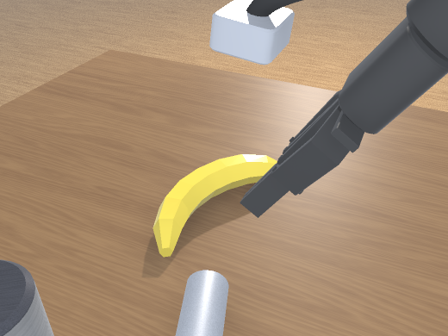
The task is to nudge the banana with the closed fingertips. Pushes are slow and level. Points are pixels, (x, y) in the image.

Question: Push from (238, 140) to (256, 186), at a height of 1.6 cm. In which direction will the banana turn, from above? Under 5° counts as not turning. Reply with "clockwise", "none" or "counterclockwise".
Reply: clockwise
